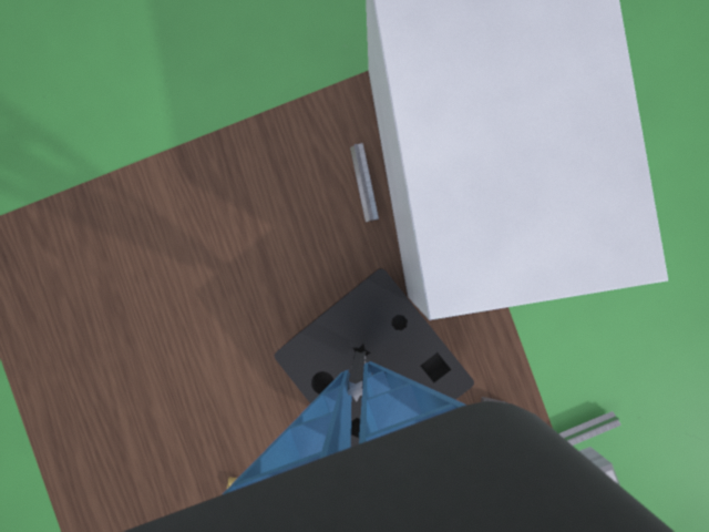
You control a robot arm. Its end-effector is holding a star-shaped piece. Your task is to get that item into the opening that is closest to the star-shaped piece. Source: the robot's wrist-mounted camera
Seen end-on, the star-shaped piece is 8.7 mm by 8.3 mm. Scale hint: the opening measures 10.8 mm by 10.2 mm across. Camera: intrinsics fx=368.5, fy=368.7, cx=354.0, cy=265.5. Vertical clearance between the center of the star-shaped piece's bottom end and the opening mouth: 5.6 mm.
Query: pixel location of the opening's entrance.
(360, 353)

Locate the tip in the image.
(361, 357)

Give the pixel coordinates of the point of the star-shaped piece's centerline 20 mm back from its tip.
(359, 369)

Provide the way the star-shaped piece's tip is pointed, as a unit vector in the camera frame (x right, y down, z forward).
[0.06, -0.02, 1.00]

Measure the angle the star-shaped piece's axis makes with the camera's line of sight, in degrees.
15.2

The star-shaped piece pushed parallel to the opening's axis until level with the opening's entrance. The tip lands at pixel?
(361, 355)

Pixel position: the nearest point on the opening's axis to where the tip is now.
(360, 355)

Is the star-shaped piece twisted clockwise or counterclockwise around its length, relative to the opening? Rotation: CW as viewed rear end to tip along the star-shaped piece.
clockwise

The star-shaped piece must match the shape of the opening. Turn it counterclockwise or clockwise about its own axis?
counterclockwise

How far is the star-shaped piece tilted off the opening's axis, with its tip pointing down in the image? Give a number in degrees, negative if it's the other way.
-0.5

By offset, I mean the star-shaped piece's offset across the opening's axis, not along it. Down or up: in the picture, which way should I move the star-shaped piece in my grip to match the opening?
up

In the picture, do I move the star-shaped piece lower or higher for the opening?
Move it higher in the picture.
